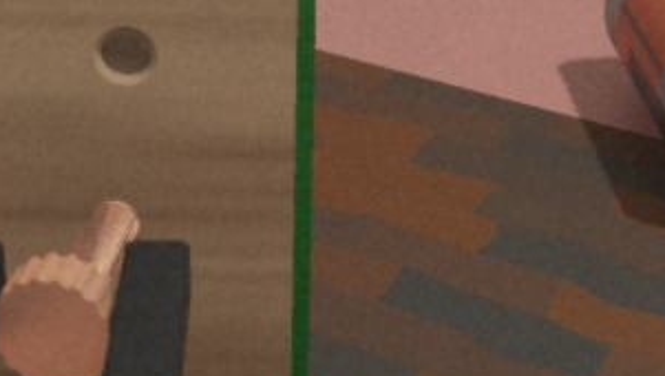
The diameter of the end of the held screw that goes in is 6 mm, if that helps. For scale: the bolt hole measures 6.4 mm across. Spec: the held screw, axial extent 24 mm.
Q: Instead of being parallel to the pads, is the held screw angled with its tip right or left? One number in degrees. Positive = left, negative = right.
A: -11
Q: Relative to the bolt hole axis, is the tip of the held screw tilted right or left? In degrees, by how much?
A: Right, 11°
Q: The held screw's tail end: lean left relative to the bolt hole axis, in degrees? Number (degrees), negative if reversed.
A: 11
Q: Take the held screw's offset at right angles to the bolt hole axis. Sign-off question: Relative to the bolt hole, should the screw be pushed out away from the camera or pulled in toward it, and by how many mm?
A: In toward the camera, 19.9 mm
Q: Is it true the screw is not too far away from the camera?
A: No
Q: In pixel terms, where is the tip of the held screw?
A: (116, 220)
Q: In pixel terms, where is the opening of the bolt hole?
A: (125, 56)
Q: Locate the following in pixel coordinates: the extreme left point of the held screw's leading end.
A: (95, 213)
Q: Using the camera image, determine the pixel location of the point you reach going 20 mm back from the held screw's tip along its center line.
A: (63, 313)
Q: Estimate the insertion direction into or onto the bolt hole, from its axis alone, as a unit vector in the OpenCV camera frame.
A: [0.01, -0.36, 0.93]
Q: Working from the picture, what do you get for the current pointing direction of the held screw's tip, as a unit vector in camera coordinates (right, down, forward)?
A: [0.21, -0.32, 0.92]
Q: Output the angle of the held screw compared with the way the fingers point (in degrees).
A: 11°
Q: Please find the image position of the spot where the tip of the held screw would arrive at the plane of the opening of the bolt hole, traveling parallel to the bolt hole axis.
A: (121, 195)
